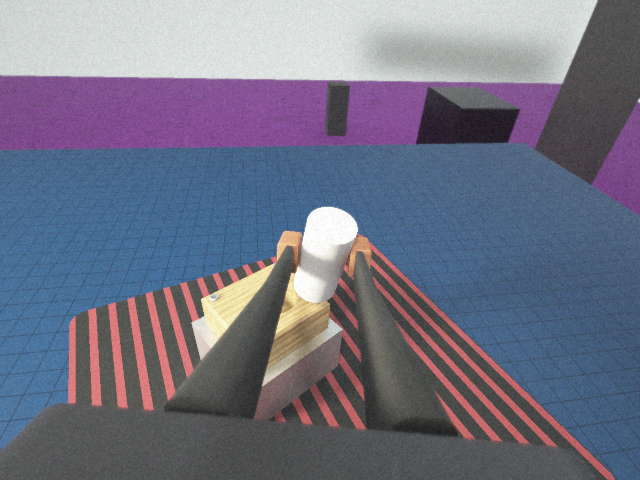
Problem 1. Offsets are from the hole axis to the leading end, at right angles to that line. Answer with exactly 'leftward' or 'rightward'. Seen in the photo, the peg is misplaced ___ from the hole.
rightward

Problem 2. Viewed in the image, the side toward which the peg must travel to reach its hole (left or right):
Left

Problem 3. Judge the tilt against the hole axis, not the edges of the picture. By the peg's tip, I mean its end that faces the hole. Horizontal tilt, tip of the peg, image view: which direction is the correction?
Right

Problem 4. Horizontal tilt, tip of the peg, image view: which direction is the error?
Left

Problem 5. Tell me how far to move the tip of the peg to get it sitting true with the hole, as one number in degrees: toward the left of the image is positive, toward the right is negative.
-7.1°

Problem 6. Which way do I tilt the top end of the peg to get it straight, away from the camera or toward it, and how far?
Away from the camera, 11.7 degrees

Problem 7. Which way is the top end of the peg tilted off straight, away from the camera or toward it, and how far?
Toward the camera, 11.7 degrees

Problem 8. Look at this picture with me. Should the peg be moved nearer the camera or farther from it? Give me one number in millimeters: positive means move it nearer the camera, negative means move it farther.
-1.7 mm

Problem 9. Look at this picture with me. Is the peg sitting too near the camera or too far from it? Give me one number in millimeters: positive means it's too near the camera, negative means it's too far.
+1.7 mm
